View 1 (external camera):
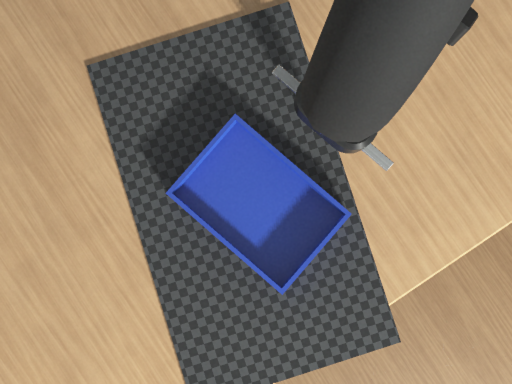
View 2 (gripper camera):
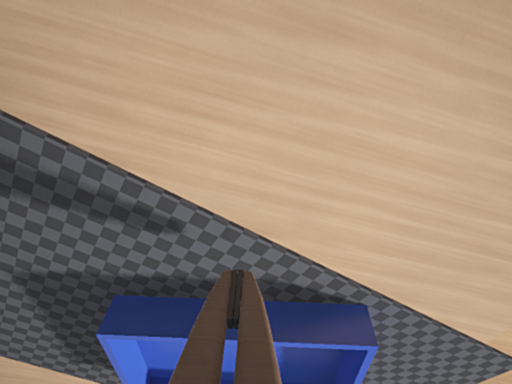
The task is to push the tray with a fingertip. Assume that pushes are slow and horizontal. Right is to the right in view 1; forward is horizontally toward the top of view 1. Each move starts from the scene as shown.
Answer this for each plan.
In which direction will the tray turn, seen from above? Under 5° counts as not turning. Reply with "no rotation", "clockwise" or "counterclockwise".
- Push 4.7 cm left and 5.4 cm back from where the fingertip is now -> no rotation
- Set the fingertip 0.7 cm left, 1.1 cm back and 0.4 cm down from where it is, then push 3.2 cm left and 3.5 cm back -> no rotation
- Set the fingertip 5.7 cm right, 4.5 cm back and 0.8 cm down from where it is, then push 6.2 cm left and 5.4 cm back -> clockwise
